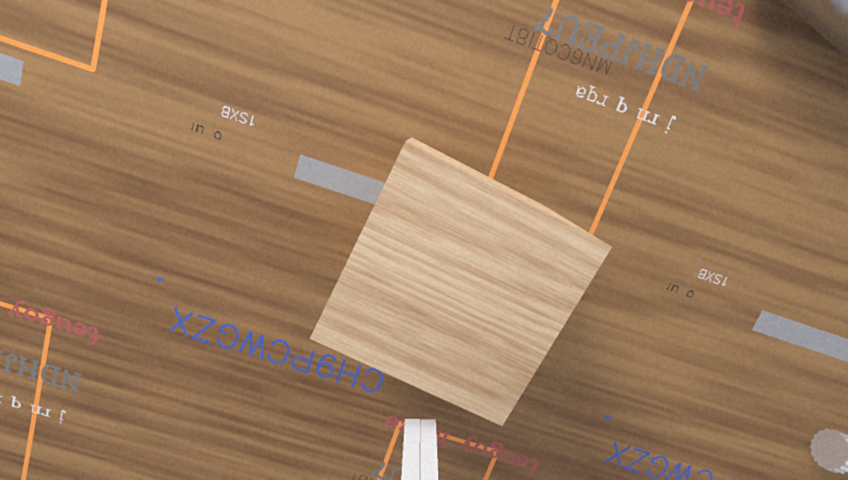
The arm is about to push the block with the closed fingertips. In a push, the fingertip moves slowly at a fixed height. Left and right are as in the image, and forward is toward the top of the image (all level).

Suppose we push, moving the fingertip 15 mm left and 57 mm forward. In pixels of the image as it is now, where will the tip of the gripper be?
[357, 242]

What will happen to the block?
It slides, and turns clockwise by about 40° (seen from above).

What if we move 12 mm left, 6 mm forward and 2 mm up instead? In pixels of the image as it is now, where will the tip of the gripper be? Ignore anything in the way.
[374, 436]

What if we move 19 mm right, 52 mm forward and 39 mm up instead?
[536, 328]
